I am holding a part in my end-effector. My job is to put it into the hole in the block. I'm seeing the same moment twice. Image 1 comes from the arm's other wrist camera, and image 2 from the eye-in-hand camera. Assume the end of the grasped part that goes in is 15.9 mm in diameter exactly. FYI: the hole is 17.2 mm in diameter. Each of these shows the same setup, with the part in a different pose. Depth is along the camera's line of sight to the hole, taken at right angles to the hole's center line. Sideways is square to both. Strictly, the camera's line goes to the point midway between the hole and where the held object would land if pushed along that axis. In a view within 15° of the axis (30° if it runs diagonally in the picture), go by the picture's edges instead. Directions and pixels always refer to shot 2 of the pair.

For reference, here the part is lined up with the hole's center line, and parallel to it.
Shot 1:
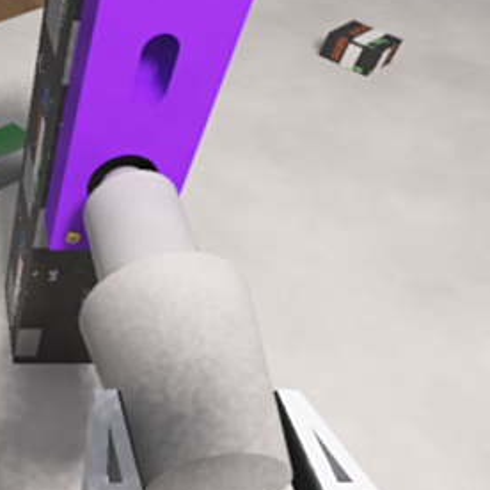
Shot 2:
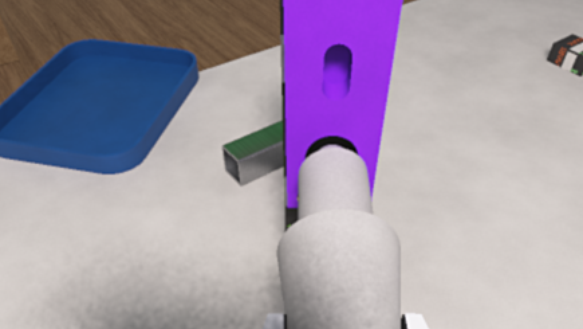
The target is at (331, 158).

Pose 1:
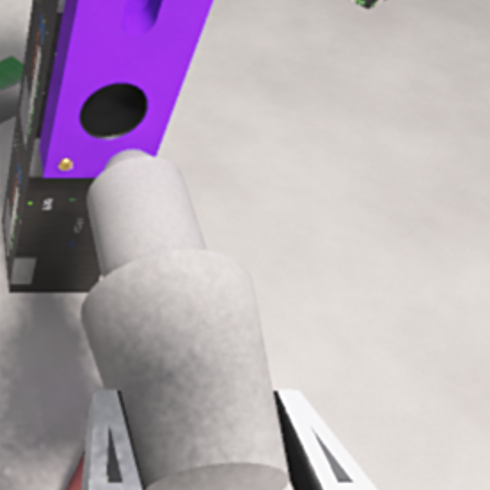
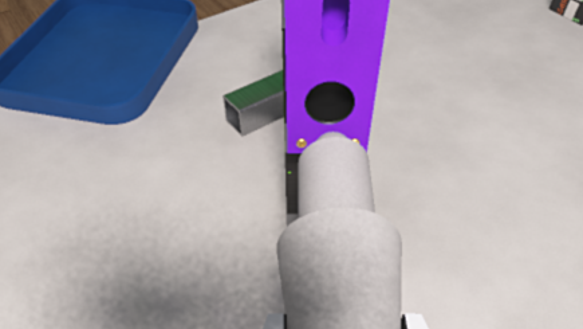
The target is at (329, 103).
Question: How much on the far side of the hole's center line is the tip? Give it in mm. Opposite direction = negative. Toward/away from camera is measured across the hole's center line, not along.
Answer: 0.4
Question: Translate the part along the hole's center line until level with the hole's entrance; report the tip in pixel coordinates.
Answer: (329, 104)

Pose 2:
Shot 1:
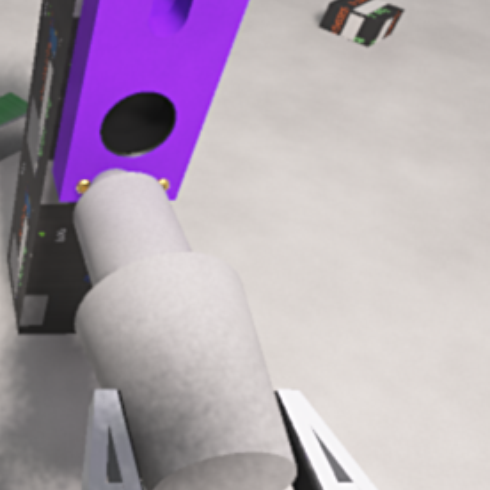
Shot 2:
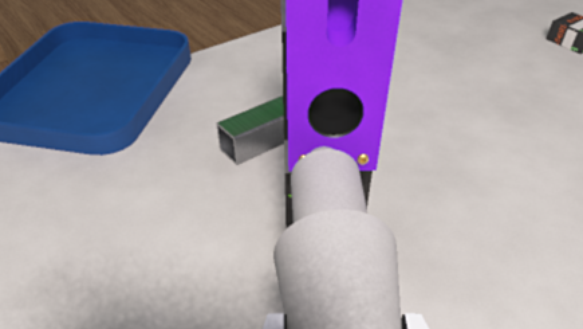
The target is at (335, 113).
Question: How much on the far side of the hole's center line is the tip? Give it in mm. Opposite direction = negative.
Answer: 15.8
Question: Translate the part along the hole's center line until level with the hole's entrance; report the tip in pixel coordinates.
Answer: (322, 155)

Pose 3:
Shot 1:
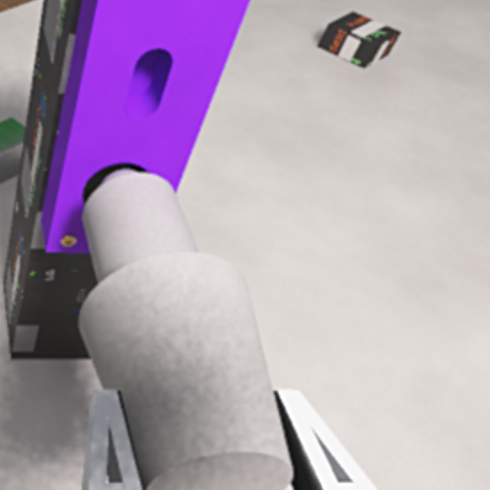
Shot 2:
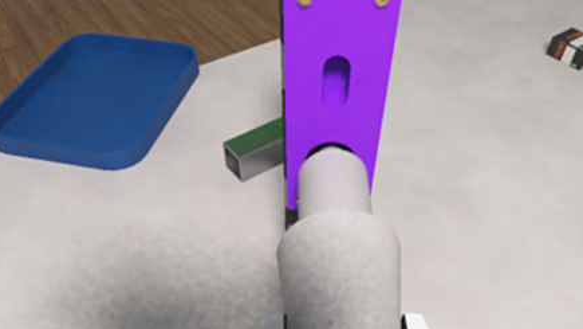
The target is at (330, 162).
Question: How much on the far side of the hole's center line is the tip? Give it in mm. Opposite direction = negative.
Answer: -3.2
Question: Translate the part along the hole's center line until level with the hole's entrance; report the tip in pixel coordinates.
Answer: (330, 155)

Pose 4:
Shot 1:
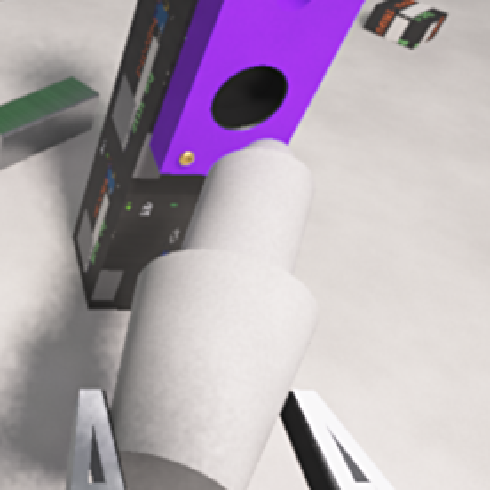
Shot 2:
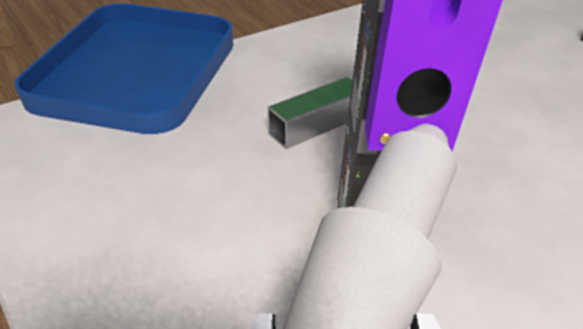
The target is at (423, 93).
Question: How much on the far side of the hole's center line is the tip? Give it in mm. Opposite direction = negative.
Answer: 1.9
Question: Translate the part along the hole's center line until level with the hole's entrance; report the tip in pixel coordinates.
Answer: (418, 101)
